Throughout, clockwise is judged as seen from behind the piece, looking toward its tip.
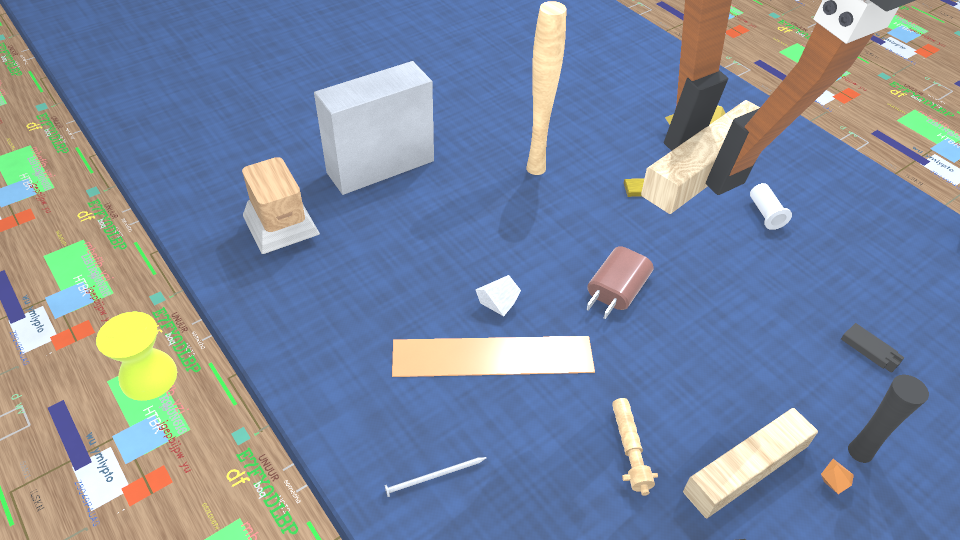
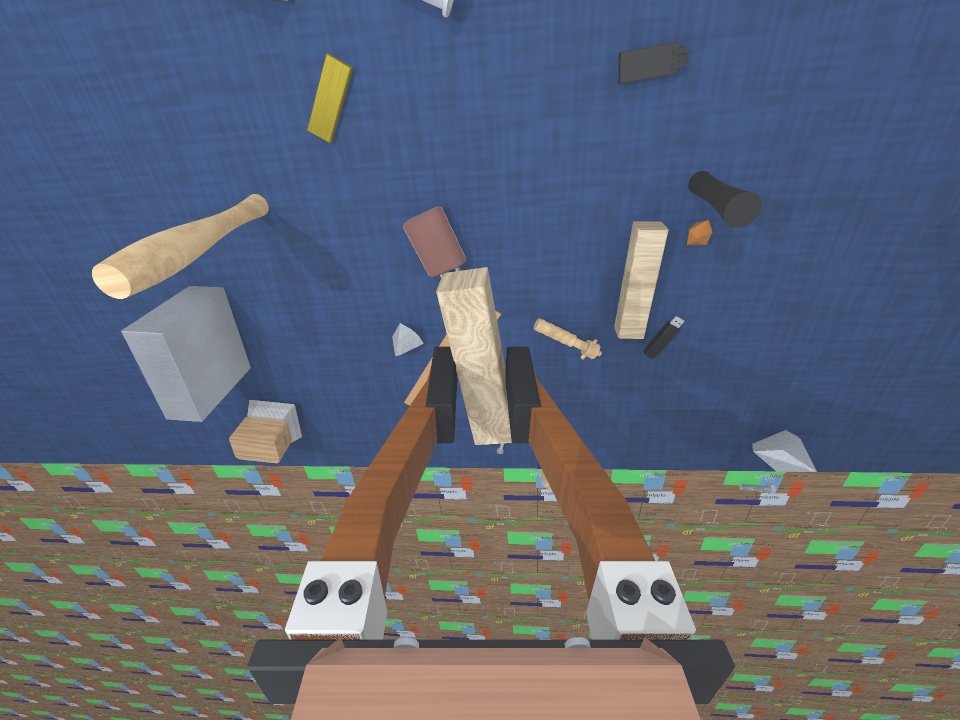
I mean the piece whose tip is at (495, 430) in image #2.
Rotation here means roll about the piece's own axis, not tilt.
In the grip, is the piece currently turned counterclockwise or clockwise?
clockwise
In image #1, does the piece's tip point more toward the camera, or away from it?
toward
